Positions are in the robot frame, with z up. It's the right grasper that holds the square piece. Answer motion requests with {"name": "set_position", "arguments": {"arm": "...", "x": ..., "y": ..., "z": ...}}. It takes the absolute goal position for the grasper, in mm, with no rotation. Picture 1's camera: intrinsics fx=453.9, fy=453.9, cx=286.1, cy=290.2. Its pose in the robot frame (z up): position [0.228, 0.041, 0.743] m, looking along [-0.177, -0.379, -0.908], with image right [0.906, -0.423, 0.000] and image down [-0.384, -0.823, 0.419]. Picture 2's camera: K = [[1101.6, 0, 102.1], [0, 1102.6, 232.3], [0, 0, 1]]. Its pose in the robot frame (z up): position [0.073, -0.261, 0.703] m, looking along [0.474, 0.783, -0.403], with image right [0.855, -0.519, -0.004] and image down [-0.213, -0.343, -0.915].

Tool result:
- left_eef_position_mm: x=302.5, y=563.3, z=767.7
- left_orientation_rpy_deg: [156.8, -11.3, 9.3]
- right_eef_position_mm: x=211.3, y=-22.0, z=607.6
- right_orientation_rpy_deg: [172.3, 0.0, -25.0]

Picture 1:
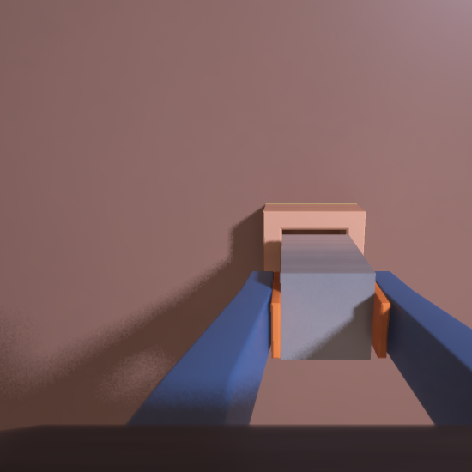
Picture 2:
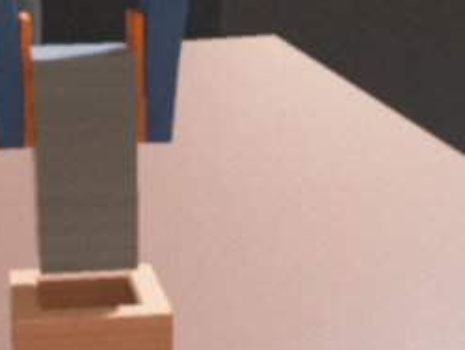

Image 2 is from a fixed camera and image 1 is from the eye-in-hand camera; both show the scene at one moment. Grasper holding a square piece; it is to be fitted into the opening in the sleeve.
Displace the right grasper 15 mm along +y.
{"name": "set_position", "arguments": {"arm": "right", "x": 211.3, "y": -7.0, "z": 607.6}}
